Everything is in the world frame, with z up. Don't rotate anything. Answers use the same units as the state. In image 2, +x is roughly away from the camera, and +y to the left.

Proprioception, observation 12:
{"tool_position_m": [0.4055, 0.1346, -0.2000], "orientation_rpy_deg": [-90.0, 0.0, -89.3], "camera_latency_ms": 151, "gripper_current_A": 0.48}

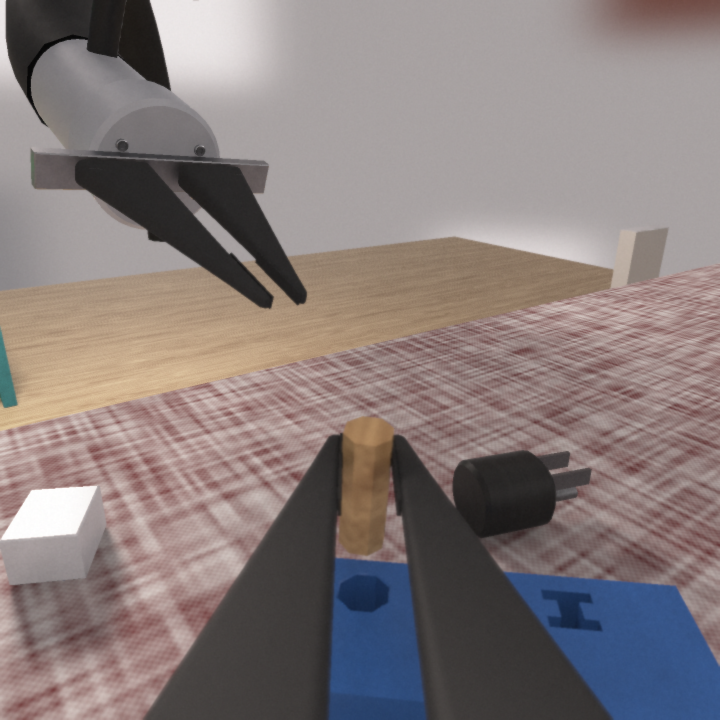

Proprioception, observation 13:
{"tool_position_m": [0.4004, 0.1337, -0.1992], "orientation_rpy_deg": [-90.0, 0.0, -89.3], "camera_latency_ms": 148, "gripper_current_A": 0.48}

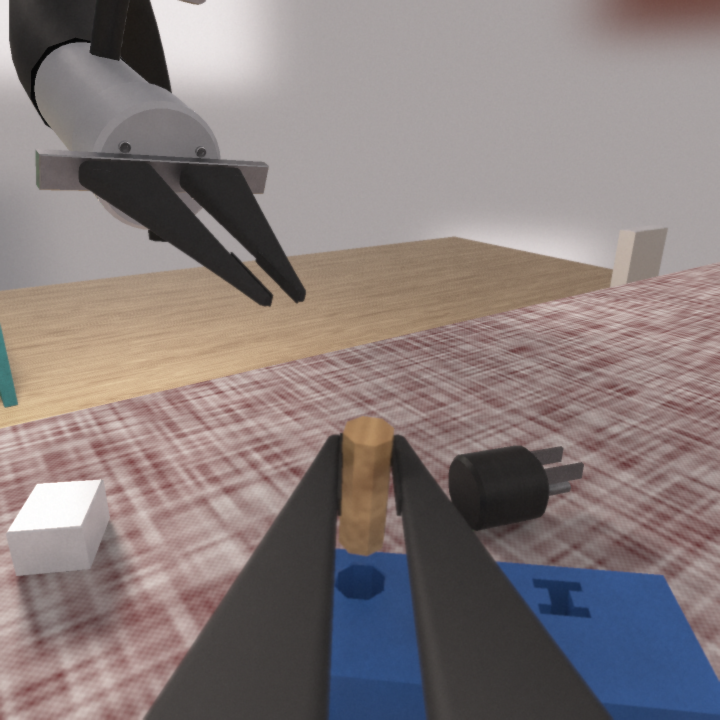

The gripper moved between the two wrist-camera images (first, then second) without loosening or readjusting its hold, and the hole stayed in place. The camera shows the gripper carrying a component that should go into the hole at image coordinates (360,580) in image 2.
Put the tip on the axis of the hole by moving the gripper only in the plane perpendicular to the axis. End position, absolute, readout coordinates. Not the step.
[0.3960, 0.1339, -0.1992]

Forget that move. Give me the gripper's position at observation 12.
[0.4055, 0.1346, -0.2000]

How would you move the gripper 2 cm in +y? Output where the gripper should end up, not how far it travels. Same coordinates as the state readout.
[0.4004, 0.1537, -0.1992]
